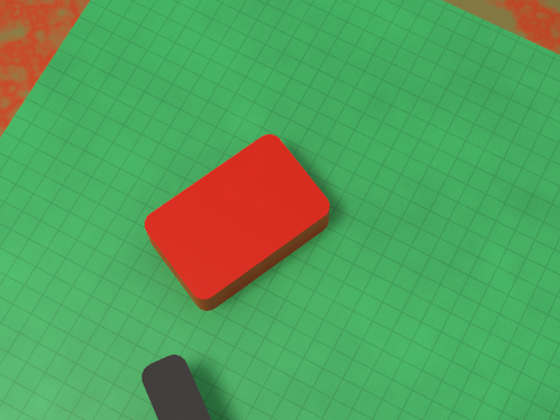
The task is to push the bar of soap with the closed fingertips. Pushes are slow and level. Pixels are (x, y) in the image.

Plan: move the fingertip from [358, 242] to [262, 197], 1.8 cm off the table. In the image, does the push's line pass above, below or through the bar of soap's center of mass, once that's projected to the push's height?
Above it

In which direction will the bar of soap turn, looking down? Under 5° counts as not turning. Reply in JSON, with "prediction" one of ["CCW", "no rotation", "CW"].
{"prediction": "CCW"}
